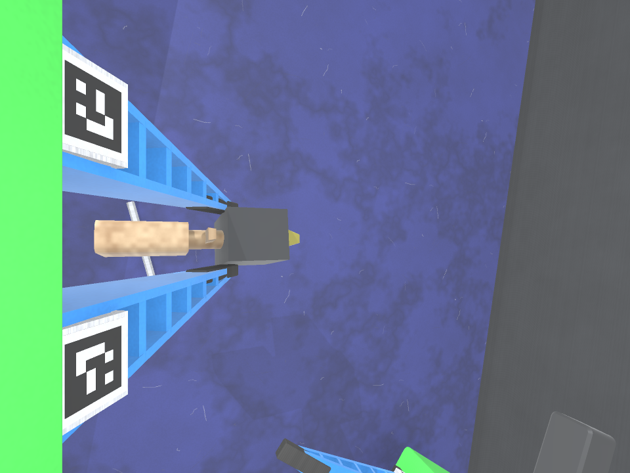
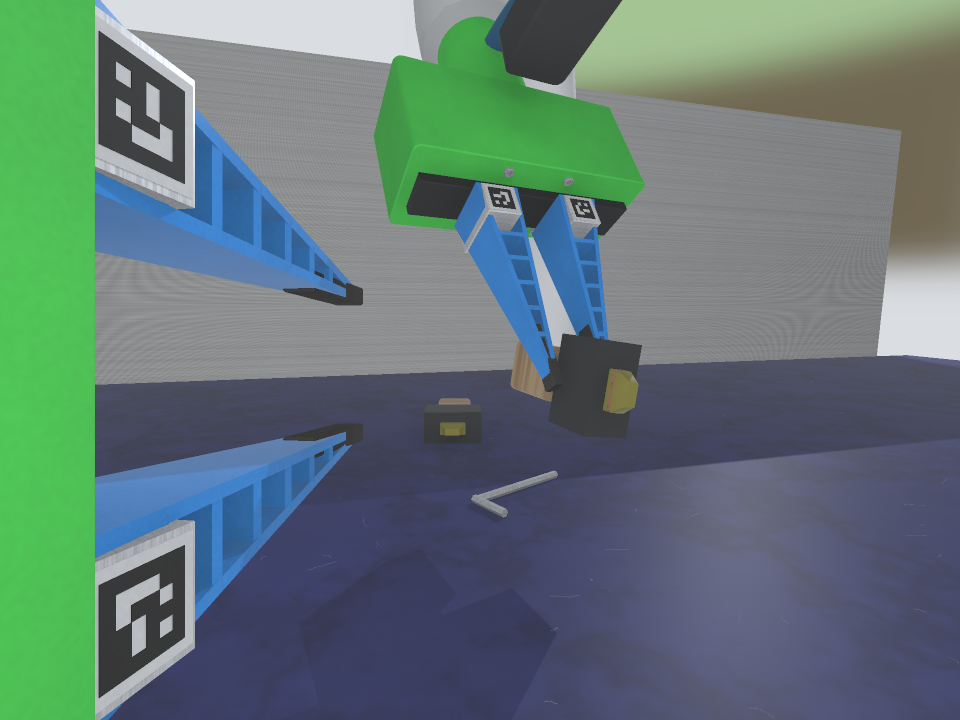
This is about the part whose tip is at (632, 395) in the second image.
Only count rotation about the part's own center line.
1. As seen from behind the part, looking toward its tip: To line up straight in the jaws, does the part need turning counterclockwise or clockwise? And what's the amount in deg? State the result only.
7° clockwise
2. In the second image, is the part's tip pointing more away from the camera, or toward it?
toward
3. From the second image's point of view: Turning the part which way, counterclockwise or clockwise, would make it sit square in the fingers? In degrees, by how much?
7° counterclockwise
